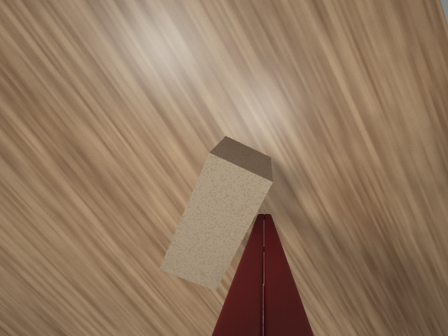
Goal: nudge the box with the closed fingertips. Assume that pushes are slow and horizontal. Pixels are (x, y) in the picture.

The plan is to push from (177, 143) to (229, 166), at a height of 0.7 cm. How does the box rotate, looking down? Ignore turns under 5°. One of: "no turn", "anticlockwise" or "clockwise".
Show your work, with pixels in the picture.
In the picture, it goes mostly right.
The center of mass is at (221, 207). Projected to the push's height, it's at (225, 195).
The push's line passes above the center of mass.
Pushing right, above the center of mass, turns it clockwise.
Answer: clockwise
